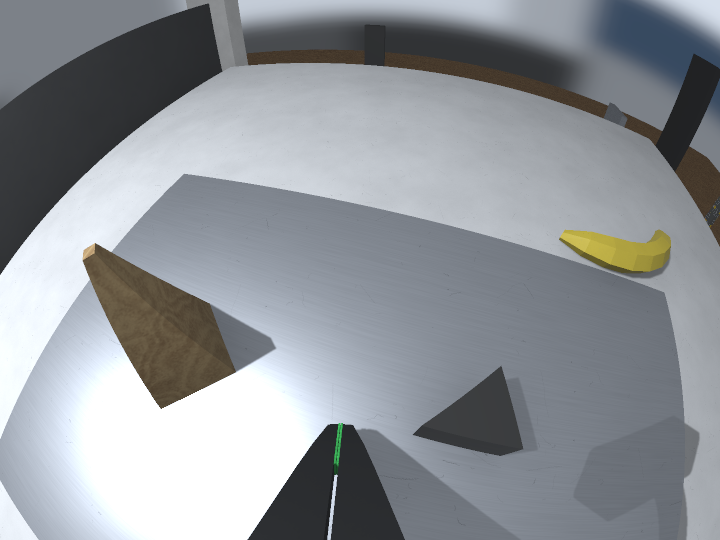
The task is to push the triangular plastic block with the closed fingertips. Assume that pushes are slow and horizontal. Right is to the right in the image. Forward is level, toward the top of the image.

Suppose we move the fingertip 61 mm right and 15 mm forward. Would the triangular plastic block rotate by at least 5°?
Yes

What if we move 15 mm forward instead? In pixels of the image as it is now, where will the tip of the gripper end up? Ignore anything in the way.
[341, 396]

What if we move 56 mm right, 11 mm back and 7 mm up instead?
[472, 444]

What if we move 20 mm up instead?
[337, 420]

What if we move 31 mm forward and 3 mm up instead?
[342, 363]
